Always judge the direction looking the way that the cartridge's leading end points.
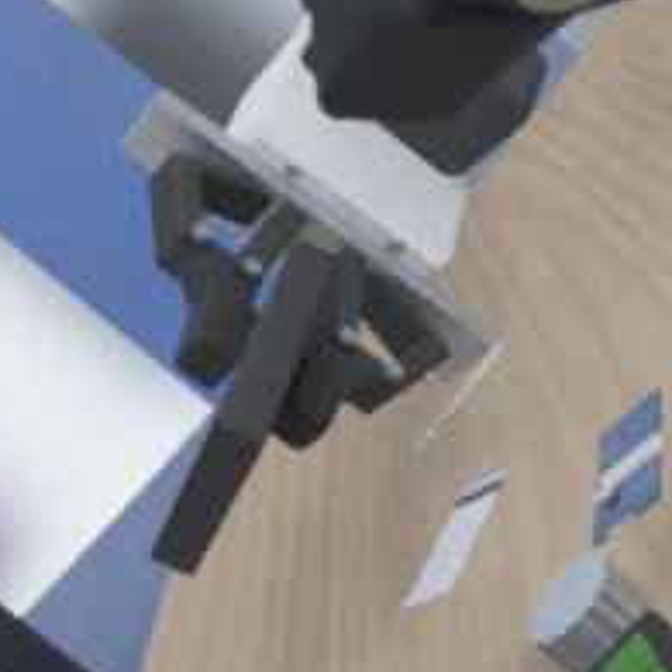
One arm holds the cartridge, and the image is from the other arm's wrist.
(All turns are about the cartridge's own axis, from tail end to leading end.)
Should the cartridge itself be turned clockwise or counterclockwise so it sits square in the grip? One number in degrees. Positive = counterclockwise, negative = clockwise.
16
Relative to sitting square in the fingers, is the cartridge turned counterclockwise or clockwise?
Clockwise
